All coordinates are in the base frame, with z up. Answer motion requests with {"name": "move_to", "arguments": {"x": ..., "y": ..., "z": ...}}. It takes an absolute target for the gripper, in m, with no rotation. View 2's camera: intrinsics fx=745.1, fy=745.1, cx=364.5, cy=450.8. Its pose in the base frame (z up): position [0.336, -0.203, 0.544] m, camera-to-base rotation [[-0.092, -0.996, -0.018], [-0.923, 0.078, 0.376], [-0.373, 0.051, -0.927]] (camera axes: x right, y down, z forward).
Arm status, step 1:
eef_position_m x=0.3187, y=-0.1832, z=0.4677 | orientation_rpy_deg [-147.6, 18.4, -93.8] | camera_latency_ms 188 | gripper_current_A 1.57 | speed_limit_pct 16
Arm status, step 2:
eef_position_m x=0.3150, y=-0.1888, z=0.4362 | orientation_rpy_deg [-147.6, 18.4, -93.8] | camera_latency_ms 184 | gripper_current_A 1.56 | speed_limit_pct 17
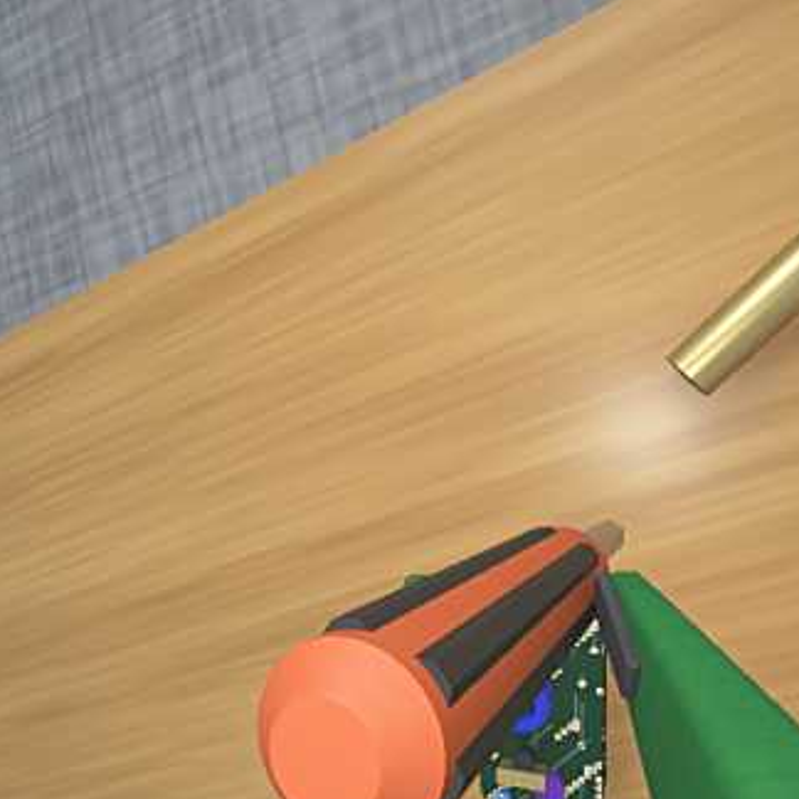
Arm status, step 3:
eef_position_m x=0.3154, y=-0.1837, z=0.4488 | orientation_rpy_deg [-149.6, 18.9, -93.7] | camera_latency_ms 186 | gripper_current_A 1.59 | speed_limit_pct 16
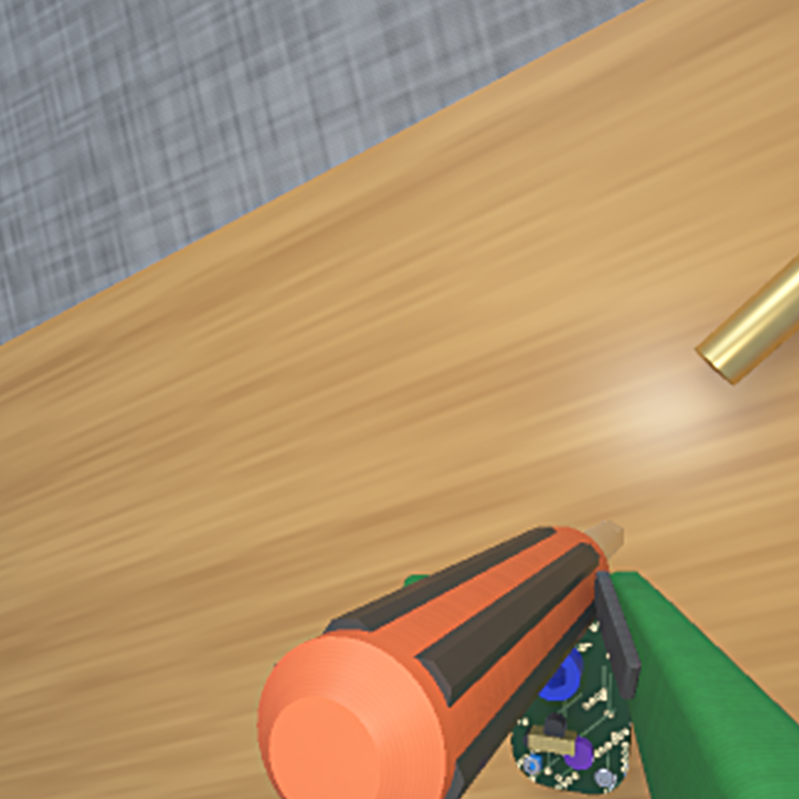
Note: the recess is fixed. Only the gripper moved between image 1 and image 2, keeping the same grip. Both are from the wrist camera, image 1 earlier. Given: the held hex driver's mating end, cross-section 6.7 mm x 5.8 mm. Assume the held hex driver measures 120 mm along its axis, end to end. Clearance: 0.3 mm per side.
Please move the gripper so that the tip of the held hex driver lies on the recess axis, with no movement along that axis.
{"name": "move_to", "arguments": {"x": 0.2795, "y": -0.1666, "z": 0.4488}}
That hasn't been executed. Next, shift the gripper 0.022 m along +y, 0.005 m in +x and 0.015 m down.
{"name": "move_to", "arguments": {"x": 0.3204, "y": -0.1617, "z": 0.4338}}
